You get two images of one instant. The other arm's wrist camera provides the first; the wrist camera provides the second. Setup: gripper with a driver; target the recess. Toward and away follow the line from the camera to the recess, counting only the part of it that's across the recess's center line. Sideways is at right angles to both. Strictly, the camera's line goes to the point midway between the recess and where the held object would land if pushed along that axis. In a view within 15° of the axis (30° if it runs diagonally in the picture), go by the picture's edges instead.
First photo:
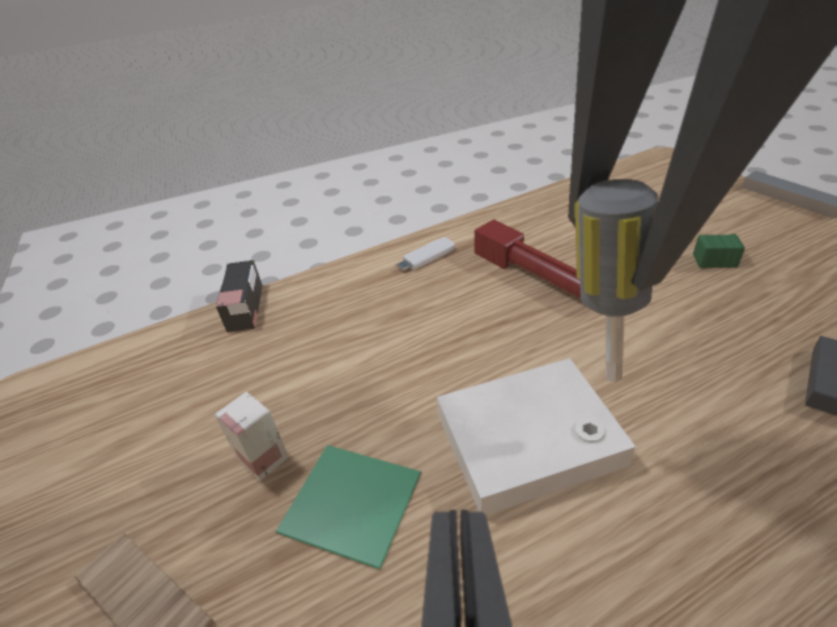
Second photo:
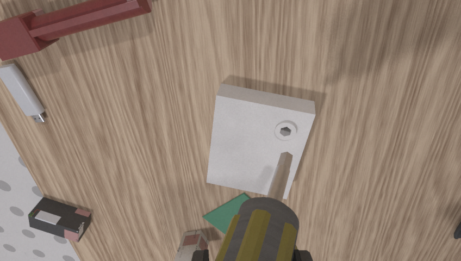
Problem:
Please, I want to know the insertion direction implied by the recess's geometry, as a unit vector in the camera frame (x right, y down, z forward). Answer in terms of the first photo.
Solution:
[0.08, 0.75, 0.65]
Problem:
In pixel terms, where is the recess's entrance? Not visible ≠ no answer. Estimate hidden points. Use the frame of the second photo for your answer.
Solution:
[285, 131]
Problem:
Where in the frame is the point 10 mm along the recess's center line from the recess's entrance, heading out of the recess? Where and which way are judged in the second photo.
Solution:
[285, 142]
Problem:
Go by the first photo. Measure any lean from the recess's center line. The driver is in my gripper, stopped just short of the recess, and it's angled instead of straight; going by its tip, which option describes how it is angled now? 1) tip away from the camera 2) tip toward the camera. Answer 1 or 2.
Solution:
2
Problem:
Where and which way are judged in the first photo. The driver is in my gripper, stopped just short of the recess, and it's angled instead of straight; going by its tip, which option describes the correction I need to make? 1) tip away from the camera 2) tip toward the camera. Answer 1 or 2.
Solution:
1
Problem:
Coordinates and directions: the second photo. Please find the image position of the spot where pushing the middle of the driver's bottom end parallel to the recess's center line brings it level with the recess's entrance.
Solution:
[288, 122]
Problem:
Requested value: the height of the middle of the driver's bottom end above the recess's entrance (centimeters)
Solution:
2.95
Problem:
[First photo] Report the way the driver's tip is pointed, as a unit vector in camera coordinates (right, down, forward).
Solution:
[0.17, 0.82, 0.54]
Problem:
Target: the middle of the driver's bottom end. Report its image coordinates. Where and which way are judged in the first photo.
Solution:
[613, 377]
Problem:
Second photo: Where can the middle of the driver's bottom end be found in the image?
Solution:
[286, 156]
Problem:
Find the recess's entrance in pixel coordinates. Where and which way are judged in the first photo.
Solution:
[590, 428]
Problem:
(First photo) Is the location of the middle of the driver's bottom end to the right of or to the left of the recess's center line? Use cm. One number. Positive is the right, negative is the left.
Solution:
0.49
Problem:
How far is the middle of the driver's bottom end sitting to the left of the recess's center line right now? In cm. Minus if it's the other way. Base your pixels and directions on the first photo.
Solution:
-0.49
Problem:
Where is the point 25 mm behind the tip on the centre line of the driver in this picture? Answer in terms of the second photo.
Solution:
[275, 194]
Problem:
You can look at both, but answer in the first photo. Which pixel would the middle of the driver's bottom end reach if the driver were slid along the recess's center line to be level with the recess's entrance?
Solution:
[603, 424]
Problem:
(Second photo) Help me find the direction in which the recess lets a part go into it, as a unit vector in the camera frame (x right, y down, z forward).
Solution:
[0.16, -0.58, 0.80]
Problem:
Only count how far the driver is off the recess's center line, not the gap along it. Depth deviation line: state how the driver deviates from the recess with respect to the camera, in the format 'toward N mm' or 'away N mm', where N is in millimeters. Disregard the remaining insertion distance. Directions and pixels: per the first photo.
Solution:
away 4.2 mm
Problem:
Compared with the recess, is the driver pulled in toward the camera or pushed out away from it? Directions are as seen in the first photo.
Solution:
Pushed out
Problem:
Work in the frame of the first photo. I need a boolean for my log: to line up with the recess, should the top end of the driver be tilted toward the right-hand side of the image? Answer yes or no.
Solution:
yes
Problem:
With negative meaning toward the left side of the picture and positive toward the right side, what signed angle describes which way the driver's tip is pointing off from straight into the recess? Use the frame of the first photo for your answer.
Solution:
+8°
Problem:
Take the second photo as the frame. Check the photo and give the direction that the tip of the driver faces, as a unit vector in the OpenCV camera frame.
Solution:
[0.31, -0.58, 0.75]
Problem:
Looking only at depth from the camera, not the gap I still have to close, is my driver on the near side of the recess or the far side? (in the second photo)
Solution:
It's on the near side.
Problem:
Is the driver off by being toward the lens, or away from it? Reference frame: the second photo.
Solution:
Toward the lens, 6.4 mm.
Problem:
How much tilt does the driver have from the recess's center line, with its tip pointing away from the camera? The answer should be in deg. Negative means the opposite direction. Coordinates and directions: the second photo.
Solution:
-1
